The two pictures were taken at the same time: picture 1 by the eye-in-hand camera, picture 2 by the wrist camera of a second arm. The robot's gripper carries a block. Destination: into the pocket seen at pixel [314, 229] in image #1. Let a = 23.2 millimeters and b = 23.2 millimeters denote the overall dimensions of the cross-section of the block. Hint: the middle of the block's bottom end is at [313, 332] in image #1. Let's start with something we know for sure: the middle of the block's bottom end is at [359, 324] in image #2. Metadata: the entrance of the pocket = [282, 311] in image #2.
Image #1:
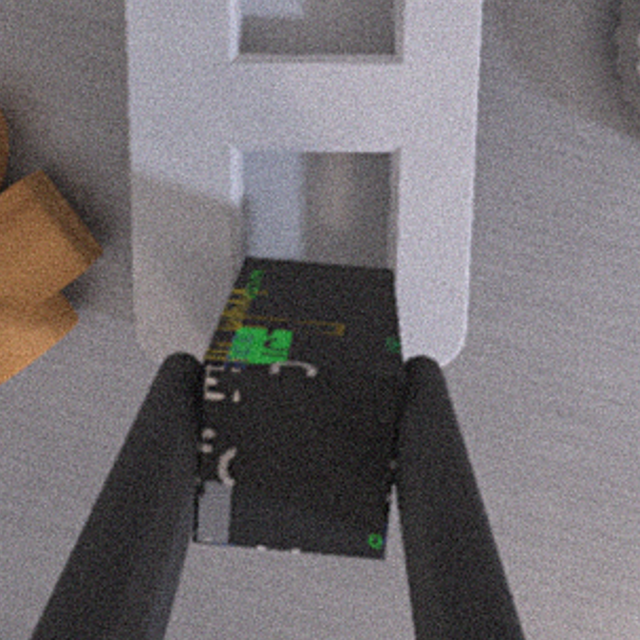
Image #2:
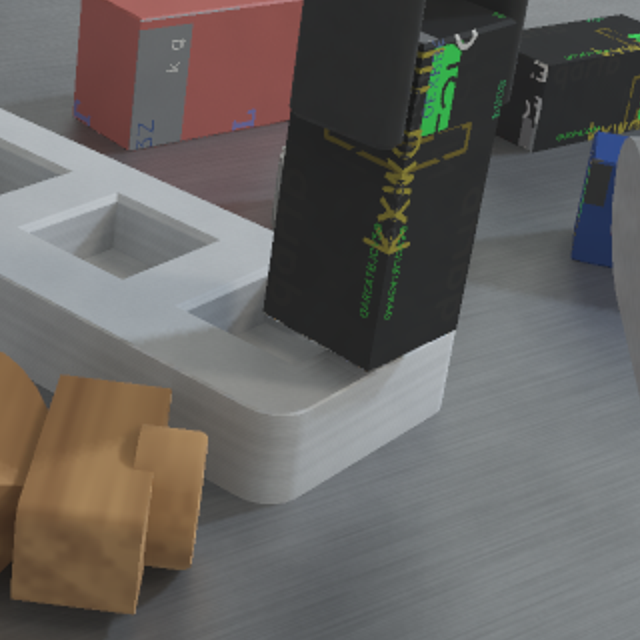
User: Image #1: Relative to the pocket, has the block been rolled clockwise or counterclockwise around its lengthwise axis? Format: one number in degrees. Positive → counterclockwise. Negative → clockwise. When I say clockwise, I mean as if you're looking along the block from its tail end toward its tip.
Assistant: -4
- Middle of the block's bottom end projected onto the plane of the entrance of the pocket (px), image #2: [355, 346]
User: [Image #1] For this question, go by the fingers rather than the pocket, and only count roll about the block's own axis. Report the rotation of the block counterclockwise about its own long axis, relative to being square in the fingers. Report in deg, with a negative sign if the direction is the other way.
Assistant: -4
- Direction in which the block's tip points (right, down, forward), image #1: [0.05, -0.31, 0.95]
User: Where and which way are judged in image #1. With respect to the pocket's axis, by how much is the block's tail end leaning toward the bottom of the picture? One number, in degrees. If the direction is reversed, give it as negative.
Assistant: +1
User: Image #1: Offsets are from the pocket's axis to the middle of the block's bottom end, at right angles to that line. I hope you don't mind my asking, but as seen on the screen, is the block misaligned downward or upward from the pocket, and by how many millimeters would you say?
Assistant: Downward, 15.9 mm
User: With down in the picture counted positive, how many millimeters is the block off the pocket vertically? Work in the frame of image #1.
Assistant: 15.9 mm
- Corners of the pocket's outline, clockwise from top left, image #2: [184, 306], [272, 267], [378, 317], [293, 360]
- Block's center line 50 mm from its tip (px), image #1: [298, 446]
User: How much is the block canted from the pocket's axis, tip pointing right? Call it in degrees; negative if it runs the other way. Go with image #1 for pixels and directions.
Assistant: +1
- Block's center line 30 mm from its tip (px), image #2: [386, 161]
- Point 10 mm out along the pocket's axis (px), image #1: [313, 240]
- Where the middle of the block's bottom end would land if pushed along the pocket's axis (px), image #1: [314, 325]
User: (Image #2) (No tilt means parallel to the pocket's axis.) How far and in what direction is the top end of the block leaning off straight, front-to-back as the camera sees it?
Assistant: 2° toward the camera
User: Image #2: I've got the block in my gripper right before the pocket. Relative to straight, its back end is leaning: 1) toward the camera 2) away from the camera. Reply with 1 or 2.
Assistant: 1
